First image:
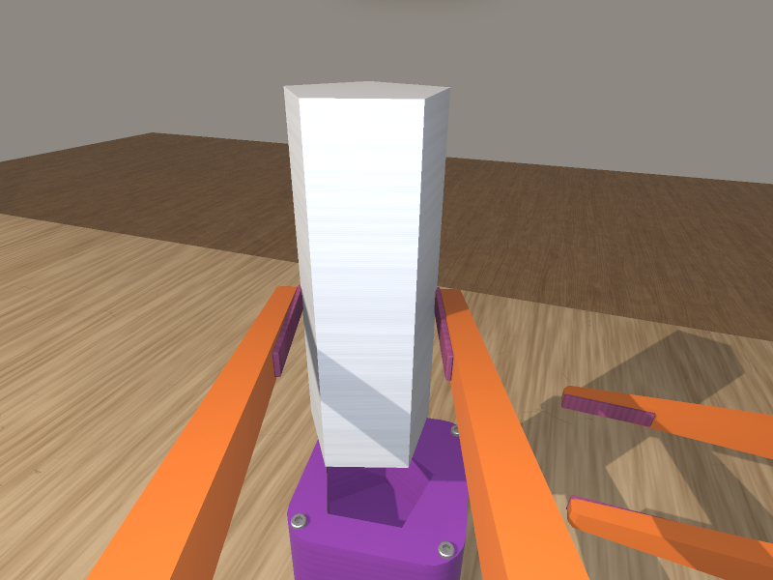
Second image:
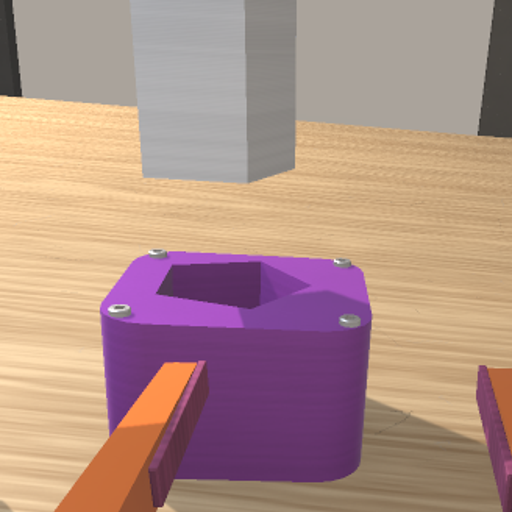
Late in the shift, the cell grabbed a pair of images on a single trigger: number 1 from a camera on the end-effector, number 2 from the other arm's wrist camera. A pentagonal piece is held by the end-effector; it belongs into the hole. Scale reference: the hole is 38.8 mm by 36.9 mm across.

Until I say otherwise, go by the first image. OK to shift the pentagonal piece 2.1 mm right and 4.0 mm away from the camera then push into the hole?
No. Roll the pentagonal piece 11 degrees clockwise, as seen from its top. Then make that move, and slide it straight in.
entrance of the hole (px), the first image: (375, 479)
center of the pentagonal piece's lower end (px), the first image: (369, 425)
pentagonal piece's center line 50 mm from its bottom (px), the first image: (367, 282)
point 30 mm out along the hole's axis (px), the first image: (375, 410)
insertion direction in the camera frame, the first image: [-0.01, 0.89, 0.45]
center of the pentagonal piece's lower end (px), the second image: (212, 168)
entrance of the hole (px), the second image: (230, 281)
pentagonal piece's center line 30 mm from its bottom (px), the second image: (207, 30)
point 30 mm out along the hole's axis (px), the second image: (230, 159)
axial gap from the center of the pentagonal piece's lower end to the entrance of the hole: 27.5 mm
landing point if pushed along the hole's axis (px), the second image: (214, 279)
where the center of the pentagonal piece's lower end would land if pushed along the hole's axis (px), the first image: (369, 488)
